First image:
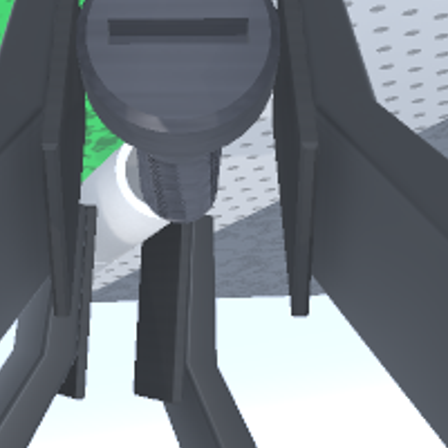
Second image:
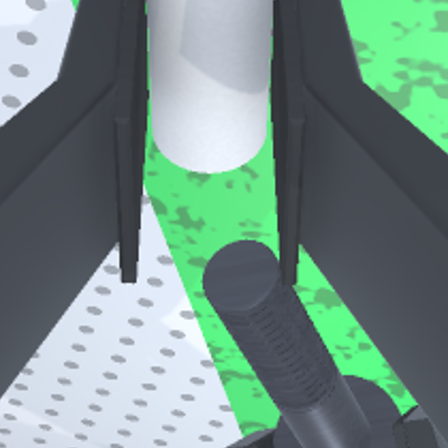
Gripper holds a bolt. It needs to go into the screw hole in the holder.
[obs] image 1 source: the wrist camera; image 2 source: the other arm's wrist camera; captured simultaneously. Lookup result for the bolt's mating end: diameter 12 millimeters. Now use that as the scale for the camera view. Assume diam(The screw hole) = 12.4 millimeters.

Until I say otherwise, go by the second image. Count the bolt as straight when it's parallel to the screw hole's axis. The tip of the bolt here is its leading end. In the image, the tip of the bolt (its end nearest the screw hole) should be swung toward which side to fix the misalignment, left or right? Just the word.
right
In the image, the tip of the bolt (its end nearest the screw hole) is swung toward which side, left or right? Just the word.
left
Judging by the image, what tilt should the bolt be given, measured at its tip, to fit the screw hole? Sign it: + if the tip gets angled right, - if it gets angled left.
20°
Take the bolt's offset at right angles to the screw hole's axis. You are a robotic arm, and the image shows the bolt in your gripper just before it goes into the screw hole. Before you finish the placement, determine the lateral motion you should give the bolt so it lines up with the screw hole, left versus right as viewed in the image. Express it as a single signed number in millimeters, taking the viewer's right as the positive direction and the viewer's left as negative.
-5 mm
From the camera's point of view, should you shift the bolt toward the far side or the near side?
The far side
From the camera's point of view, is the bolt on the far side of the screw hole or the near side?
The near side
